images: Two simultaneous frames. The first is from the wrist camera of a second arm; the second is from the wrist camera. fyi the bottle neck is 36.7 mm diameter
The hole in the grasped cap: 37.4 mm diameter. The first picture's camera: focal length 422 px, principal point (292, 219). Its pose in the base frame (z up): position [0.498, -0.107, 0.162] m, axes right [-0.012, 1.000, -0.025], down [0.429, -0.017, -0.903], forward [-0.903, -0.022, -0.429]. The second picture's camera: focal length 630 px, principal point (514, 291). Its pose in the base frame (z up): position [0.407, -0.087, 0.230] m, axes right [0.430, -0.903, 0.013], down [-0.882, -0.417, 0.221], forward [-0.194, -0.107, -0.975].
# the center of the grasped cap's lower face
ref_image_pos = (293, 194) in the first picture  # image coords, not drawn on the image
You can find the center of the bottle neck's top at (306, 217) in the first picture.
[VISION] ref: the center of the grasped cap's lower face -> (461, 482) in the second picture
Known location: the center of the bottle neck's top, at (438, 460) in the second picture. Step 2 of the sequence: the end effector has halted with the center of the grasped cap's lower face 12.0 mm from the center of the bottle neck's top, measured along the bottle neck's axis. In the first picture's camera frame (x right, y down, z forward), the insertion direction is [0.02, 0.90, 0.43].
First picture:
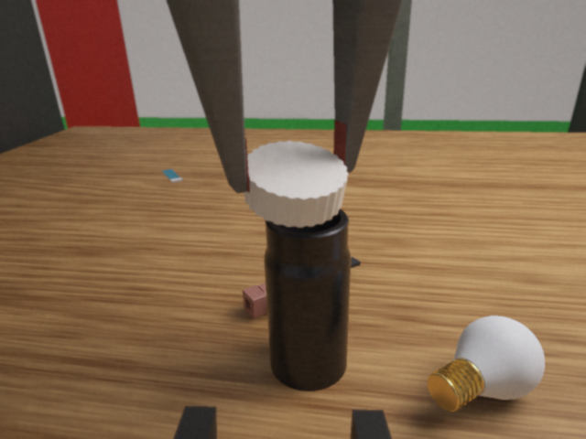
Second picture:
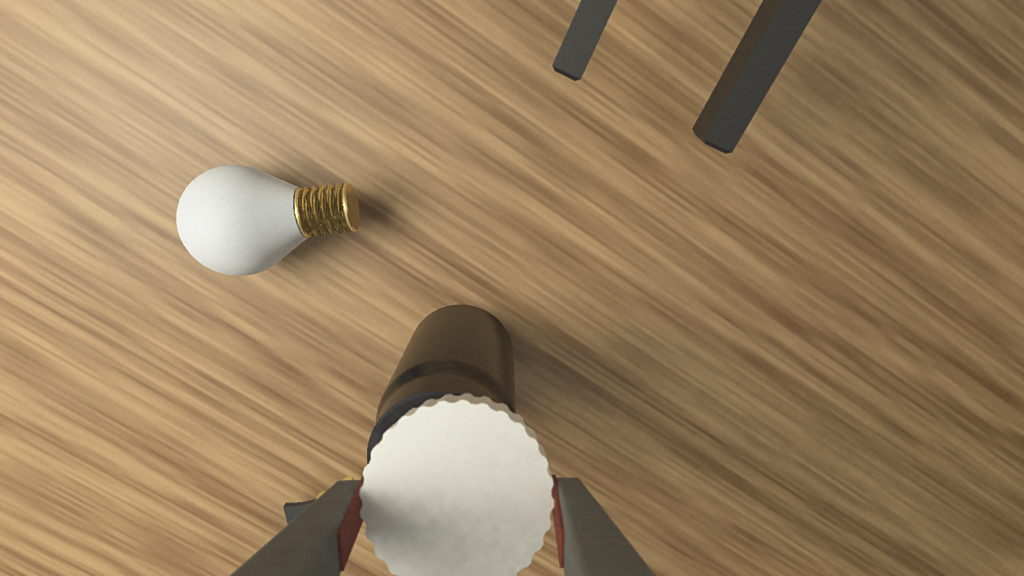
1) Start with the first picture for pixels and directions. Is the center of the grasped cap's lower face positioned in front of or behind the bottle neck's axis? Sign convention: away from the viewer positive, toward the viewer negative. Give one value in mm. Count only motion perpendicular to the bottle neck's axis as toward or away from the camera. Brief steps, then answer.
The first picture: leading end at (293, 194), bottle neck at (306, 217)
The second picture: leading end at (461, 482), bottle neck at (438, 460)
Let g be the gap along the axis, d the offset away from the first picture's camera, and s the offset to the right in the first picture
s ≈ -5.7 mm
In the first picture it looks 9.4 mm out along the axis: 0.91 g + 0.42 d + 0.01 s = 9.4
In the second picture it looks 3.9 mm out along the axis: 0.47 g + 0.86 d - 0.19 s = 3.9
Solving: g = 11.9 mm, d = -3.2 mm
So: -3.2

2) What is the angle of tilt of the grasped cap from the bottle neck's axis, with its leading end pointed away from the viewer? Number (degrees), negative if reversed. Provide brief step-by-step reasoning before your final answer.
If it were straight, the grasped cap would be seen about 68° from end-on
It's seen about 54° from end-on
Its tail end leans 68 - 54 = 14° toward the viewer, so its leading end points away from the viewer
So: 14

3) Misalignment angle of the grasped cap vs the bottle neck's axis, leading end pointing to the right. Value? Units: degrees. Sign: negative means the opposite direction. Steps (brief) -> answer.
Leading end at (293, 194)
10 mm back along its center line: (295, 175)
If it were straight, that would be at (292, 172)
The difference has a component of 2.9 px to the right
At about 2.46 px/mm, that's 2.9 / 2.46 = 1.2 mm
Its tail end leans asin(1.2 / 10) = 7° that way, so its leading end points to the left
So: -7
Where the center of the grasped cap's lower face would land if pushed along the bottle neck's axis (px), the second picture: (464, 457)
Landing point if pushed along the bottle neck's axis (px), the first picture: (293, 220)

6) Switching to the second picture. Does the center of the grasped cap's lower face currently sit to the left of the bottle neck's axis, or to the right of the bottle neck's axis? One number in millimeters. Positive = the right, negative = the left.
6.4

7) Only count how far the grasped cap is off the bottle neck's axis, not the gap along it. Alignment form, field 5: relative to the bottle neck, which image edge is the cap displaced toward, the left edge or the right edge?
Right edge
